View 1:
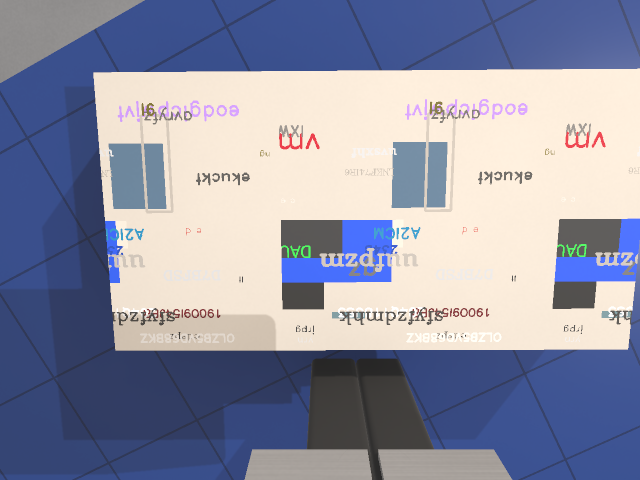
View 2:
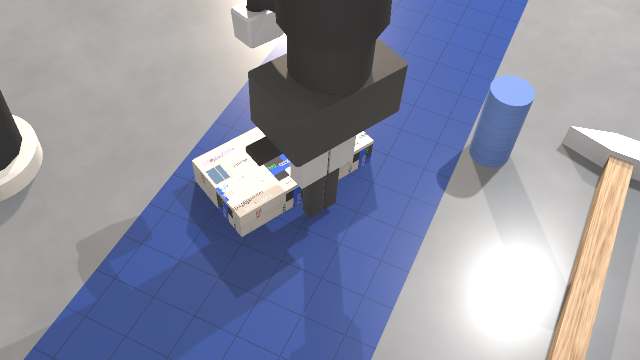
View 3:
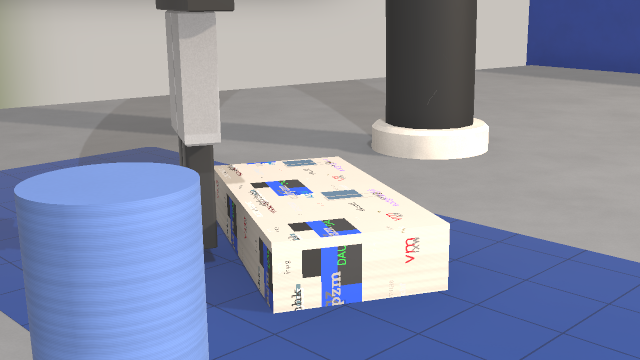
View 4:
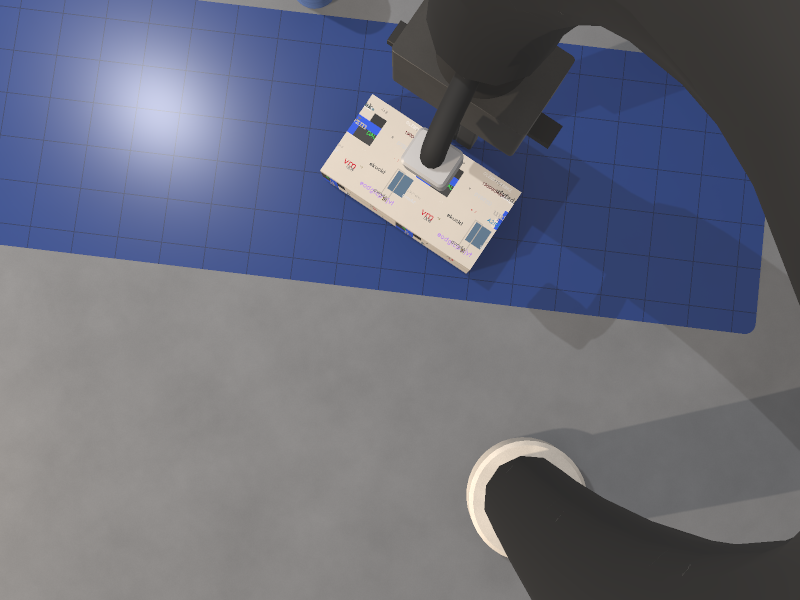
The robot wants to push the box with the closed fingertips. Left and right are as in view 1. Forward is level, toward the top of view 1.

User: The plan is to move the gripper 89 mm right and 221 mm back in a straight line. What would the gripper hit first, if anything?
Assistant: The hammer
